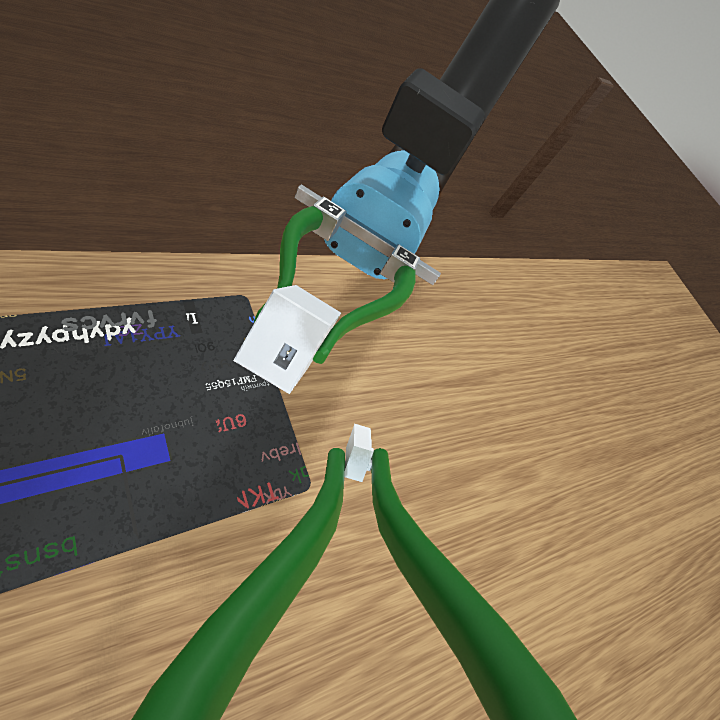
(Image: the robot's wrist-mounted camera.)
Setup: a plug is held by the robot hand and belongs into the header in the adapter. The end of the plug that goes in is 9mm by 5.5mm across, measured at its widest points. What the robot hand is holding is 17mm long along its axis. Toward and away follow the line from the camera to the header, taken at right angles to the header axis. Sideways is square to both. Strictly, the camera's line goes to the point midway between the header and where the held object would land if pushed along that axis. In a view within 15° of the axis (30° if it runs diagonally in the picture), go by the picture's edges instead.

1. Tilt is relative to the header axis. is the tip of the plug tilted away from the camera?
no
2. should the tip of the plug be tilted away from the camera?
yes
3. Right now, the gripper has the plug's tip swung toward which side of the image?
Left
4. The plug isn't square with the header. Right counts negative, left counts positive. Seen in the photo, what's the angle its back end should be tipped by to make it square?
4°
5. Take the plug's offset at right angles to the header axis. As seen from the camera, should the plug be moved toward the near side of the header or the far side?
near
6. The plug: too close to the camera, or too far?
Too far
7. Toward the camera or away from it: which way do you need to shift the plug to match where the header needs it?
Toward
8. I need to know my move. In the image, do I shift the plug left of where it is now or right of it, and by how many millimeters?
Left of it, 35.6 mm
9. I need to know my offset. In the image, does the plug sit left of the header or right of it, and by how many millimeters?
Right of it, 35.6 mm
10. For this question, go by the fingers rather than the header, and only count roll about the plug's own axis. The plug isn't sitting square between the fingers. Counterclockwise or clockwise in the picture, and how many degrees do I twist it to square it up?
Counterclockwise, 18°
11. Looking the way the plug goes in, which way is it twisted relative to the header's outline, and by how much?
Counterclockwise, 13°
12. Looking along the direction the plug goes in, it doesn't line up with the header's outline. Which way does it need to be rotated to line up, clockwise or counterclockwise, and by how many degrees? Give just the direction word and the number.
clockwise 13
